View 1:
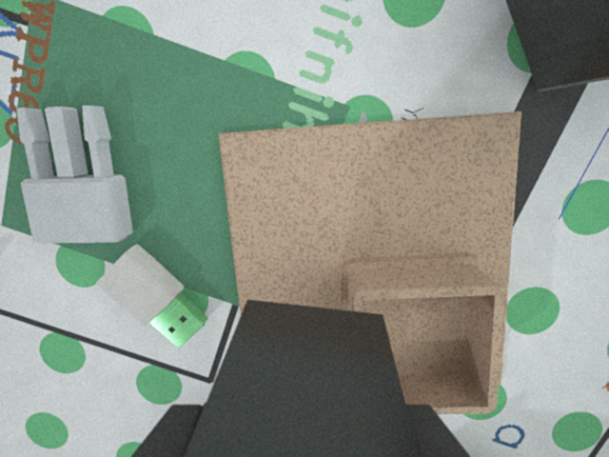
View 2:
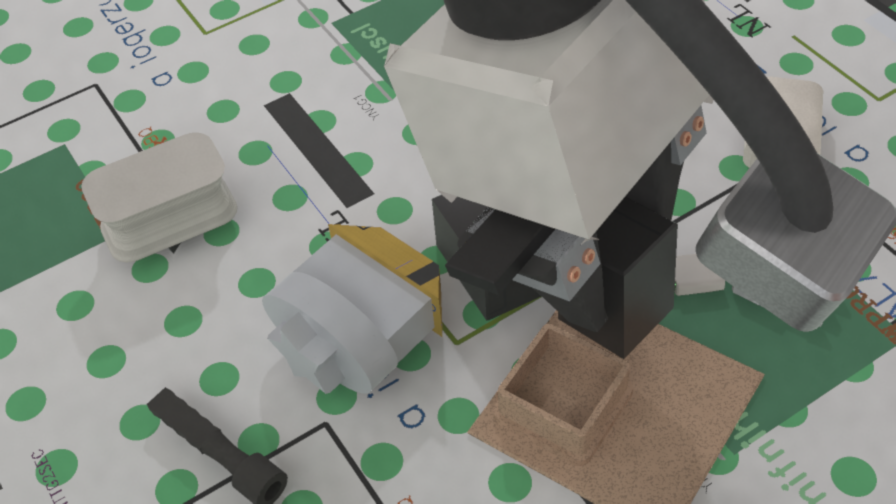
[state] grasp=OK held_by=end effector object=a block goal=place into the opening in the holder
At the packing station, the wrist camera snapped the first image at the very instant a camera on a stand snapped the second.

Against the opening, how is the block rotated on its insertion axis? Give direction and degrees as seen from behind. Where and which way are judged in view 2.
Clockwise 9°
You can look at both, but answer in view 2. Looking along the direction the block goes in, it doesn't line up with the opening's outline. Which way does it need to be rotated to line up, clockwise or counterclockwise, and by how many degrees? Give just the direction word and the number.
counterclockwise 9
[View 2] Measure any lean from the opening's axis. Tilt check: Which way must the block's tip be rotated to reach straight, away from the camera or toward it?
The tip must be rotated 4° away from the camera.
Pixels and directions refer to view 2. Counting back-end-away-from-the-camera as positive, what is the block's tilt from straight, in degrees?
4 degrees
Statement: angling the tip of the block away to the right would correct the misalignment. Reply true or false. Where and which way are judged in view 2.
false
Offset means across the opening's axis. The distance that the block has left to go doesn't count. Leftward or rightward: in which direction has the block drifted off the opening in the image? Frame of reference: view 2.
Rightward
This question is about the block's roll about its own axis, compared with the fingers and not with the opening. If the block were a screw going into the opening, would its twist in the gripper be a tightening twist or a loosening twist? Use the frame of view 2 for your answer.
It would be a tightening twist of 5 degrees.
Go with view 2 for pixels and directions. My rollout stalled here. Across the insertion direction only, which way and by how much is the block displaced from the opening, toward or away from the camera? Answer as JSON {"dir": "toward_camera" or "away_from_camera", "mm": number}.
{"dir": "away_from_camera", "mm": 24.3}
